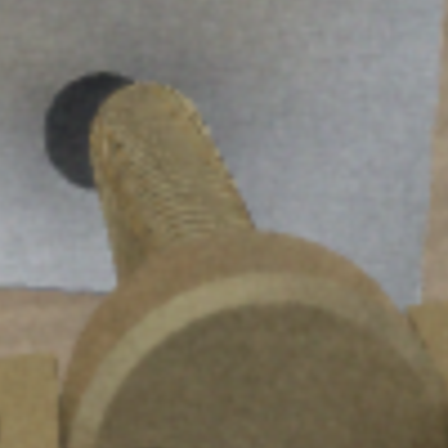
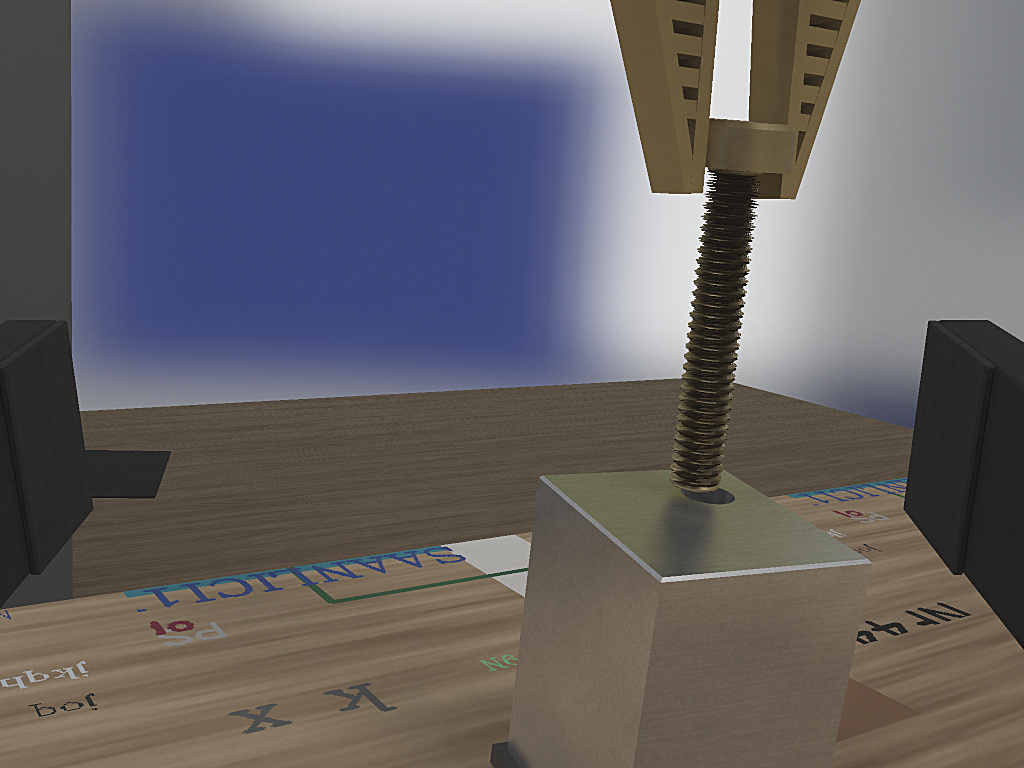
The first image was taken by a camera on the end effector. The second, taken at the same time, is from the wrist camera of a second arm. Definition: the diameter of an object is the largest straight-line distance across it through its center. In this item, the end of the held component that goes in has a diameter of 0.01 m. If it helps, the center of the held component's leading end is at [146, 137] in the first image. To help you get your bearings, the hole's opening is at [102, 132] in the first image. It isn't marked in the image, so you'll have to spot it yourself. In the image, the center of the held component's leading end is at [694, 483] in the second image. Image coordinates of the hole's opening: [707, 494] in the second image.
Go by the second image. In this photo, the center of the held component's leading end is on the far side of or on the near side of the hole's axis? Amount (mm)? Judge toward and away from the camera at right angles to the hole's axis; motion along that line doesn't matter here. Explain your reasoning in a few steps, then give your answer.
The second image: tip at [694, 483], hole at [707, 494]
The first image: tip at [146, 137], hole at [102, 132]
Let g be the gap along the axis, d the offset away from the second image's camera, and s the offset to the right in the second image
s ≈ -2.8 mm
In the second image it looks 1.5 mm out along the axis: 0.95 g + 0.33 d = 1.5
In the first image it looks 3.5 mm across the axis (right is positive): -0.76 d - 0.65 s = 3.5
Solving: g = 2.3 mm, d = -2.2 mm
Answer: 2.2 mm to the near side

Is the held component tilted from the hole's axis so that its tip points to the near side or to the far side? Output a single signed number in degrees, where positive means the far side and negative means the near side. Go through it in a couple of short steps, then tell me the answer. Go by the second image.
If it were straight, the held component would be seen about 71° from end-on
It's seen about 71° from end-on
Its tail end leans 71 - 71 = 0°
Answer: 0

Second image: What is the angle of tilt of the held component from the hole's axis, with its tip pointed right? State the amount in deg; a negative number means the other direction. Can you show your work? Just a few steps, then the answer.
Tip at [694, 483]
50 mm back along its center line: [728, 217]
If it were straight, that would be at [735, 218]
The difference has a component of 6.5 px left
At about 5.75 px/mm, that's 6.5 / 5.75 = 1.1 mm
Its tail end leans asin(1.1 / 50) = 1° that way, so its tip points right
Answer: 1

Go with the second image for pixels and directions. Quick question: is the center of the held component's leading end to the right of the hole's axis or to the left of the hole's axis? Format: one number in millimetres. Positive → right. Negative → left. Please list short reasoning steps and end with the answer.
Tip at [694, 483], hole at [707, 494]
Gap along the axis ≈ 2.4 mm
Pushed straight in, it lands at [692, 495]
Its miss has a component of 14.8 px left
Scale that way ≈ 5.36 px/mm
Offset = 14.8 / 5.36 = 2.8 mm
Answer: -2.8

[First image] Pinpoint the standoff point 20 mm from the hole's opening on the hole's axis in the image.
[112, 193]

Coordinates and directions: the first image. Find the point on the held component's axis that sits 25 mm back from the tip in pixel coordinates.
[176, 223]

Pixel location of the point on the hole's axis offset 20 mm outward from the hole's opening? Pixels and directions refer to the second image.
[723, 393]

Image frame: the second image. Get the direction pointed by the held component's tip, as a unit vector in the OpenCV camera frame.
[-0.08, 0.96, 0.26]

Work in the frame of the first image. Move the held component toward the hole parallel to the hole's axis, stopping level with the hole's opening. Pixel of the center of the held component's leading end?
[144, 131]
